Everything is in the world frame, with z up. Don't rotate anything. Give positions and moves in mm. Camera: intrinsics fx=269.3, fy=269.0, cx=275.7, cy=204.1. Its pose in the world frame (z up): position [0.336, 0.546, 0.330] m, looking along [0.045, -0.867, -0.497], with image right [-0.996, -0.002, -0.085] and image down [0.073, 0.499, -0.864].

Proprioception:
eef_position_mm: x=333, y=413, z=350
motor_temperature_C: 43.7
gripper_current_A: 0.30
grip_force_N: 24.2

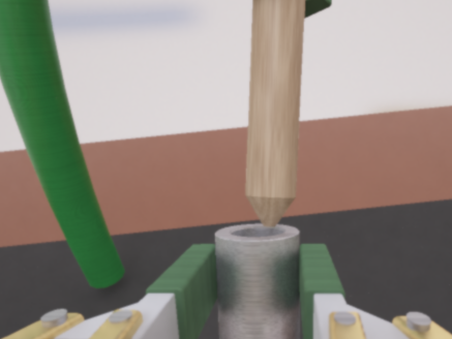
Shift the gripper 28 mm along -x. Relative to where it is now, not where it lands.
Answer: x=-28, y=0, z=0
